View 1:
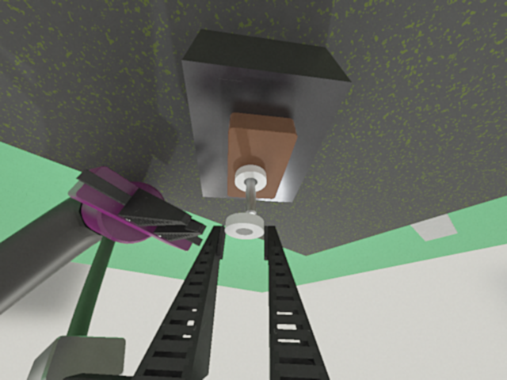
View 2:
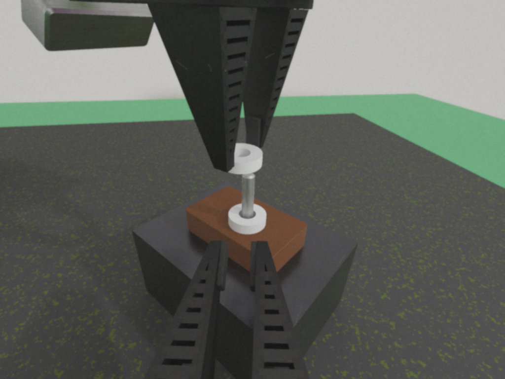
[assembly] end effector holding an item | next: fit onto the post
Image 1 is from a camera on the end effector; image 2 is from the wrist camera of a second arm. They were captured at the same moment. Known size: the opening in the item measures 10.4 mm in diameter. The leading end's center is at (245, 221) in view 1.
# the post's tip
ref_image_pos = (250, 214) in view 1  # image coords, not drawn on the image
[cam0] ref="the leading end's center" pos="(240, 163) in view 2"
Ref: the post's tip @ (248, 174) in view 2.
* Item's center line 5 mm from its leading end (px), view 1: (244, 229)
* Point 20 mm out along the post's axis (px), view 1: (250, 245)
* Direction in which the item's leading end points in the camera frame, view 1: [0.03, -0.81, 0.59]
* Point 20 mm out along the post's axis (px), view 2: (249, 139)
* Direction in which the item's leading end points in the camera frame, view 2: [-0.04, 0.83, 0.56]
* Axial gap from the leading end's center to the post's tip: 6.7 mm
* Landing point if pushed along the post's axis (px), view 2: (240, 174)
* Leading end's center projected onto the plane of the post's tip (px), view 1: (245, 212)

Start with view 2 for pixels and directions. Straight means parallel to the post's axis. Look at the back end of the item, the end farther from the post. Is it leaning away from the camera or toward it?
Toward it

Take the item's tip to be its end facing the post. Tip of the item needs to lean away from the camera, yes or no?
No
